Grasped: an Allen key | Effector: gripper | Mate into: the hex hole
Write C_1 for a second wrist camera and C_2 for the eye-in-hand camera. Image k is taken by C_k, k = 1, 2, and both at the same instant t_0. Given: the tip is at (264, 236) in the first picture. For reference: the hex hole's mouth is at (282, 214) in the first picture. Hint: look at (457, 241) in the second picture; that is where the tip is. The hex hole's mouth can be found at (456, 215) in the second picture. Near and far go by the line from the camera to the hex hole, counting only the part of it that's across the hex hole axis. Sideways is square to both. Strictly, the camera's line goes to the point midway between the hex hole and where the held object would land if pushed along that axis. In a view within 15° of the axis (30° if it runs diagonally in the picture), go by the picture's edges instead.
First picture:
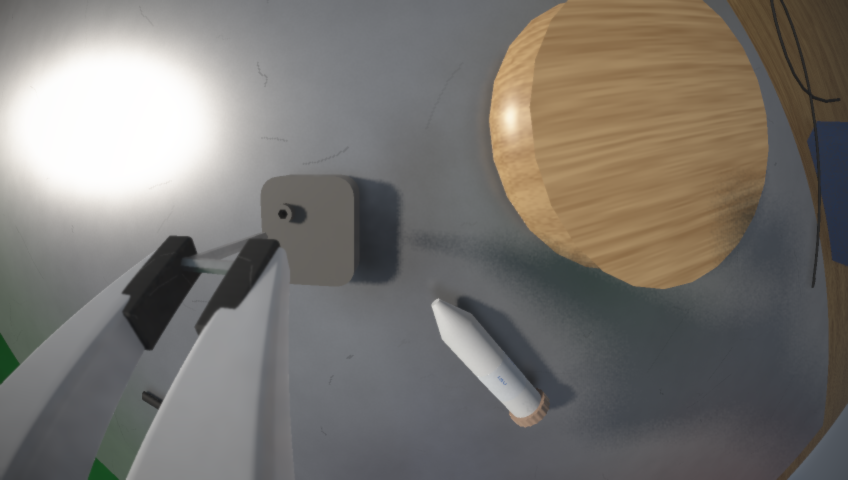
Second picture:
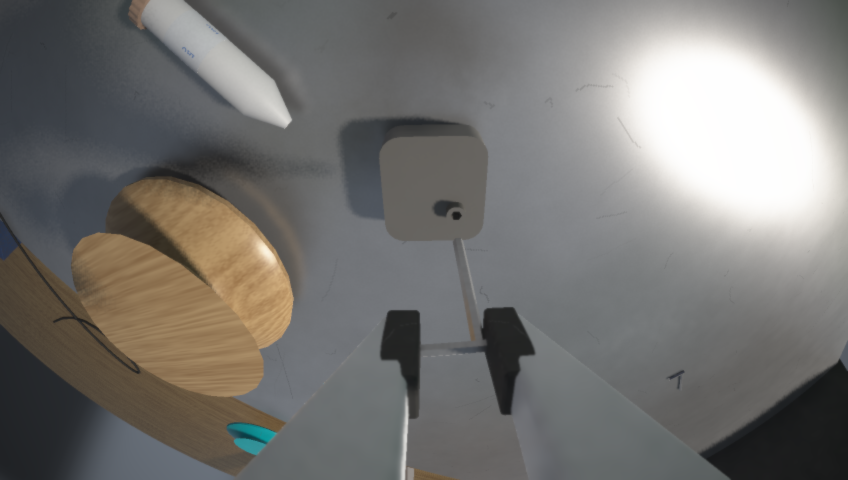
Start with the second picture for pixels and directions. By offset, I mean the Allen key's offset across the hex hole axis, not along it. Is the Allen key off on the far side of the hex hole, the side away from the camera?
No
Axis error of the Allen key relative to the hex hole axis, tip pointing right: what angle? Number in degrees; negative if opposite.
-3
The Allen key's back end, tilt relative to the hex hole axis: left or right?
Right
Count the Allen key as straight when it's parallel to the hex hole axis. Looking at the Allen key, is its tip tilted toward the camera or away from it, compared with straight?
toward
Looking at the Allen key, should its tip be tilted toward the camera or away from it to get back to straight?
away
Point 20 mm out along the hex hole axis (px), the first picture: (260, 224)
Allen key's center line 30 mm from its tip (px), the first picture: (208, 257)
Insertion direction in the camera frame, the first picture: [-0.01, -0.22, 0.97]
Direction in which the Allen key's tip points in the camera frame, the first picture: [0.04, -0.17, 0.99]
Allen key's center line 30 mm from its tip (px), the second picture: (474, 320)
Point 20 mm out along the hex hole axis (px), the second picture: (461, 250)
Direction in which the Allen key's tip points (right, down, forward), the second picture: [-0.06, -0.63, 0.78]
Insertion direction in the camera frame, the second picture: [0.00, -0.58, 0.81]
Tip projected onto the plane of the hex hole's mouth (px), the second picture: (452, 206)
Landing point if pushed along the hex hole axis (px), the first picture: (286, 224)
